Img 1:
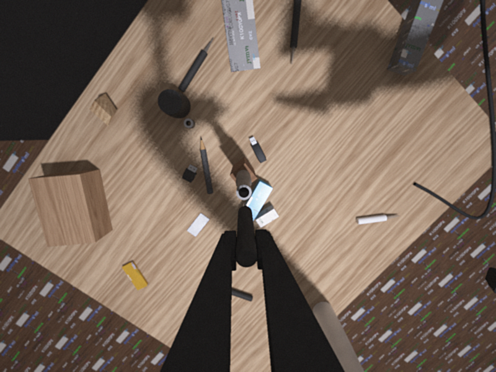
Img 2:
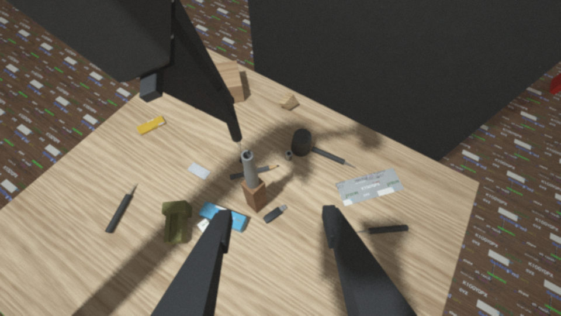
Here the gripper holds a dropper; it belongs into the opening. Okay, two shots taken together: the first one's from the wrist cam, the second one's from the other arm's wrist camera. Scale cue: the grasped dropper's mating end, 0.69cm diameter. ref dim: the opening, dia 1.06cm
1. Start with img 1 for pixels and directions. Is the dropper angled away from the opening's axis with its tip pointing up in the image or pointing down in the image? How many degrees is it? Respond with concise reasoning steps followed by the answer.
Tip at (244, 202)
50 mm back along its center line: (245, 224)
If it were straight, that would be at (245, 222)
The difference has a component of 2.2 px down in the image
At about 1.35 px/mm, that's 2.2 / 1.35 = 1.6 mm
Its back end leans asin(1.6 / 50) = 2° that way, so its tip points up in the image
=> up, 2°
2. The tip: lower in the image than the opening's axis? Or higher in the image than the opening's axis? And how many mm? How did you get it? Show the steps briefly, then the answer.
Tip at (244, 202), opening at (243, 192)
Gap along the axis ≈ 16.2 mm
Pushed straight in, it lands at (244, 198)
Its miss has a component of 5.8 px down in the image
Scale that way ≈ 1.0 px/mm
Offset = 5.8 / 1.0 = 5.8 mm
=> lower, 5.8 mm
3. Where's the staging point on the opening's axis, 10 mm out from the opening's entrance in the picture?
(243, 194)
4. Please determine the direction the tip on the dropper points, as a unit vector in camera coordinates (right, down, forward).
[-0.04, -0.24, 0.97]
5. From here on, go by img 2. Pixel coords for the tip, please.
(240, 149)
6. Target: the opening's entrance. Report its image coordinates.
(247, 155)
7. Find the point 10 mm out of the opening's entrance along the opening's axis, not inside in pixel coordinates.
(246, 151)
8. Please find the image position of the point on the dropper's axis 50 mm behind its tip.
(232, 124)
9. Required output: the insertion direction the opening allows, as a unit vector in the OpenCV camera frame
[-0.03, 0.46, 0.88]
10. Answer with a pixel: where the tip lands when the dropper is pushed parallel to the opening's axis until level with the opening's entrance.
(242, 156)
